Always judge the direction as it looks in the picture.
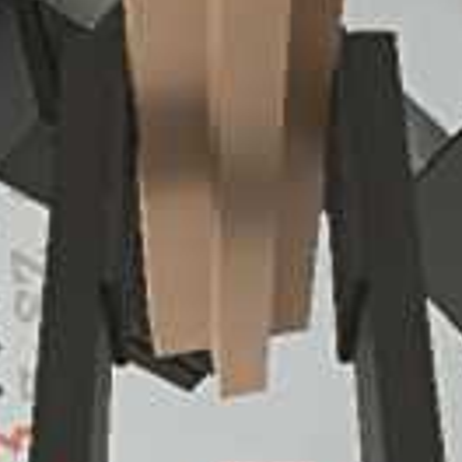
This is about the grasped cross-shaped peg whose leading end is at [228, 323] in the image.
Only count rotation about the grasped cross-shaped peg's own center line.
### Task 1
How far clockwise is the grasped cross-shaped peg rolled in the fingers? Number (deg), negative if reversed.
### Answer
-10

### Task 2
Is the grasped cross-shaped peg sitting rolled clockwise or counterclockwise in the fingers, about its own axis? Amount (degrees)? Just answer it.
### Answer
counterclockwise, 10 degrees
